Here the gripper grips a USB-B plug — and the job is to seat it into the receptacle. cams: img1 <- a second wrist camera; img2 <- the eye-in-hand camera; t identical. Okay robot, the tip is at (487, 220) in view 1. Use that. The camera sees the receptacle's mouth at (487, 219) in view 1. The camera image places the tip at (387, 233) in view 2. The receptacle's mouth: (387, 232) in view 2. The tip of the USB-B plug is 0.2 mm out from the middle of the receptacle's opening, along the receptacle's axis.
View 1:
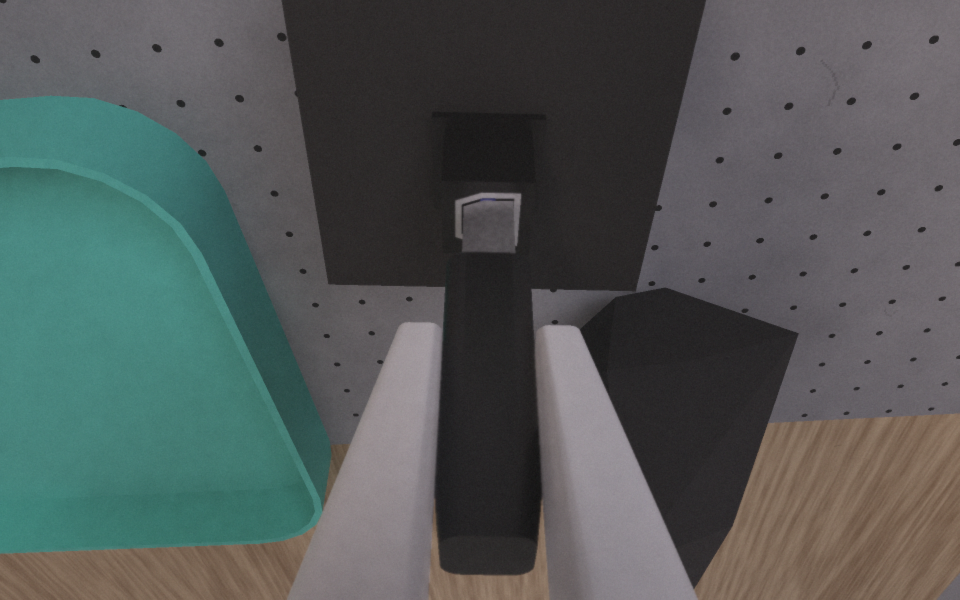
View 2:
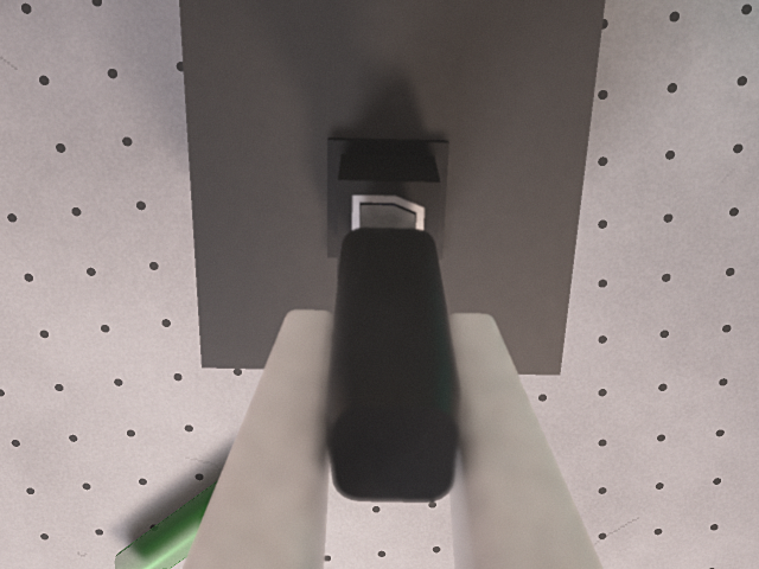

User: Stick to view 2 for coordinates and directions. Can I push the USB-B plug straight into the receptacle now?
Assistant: Yes. It's lined up and straight, so push it straight in.
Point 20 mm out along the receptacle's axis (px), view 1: (487, 318)
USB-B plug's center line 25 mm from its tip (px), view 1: (487, 349)
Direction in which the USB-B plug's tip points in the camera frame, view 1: [0.01, -0.73, 0.68]
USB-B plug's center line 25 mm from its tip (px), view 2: (389, 310)
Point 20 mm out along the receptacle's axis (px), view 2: (389, 292)
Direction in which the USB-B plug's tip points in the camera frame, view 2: [0.00, -0.39, 0.92]
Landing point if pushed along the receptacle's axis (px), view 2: (387, 232)
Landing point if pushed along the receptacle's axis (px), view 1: (487, 219)
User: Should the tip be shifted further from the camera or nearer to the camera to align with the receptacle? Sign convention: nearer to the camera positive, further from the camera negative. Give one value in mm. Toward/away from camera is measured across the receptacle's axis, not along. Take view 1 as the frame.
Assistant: 0
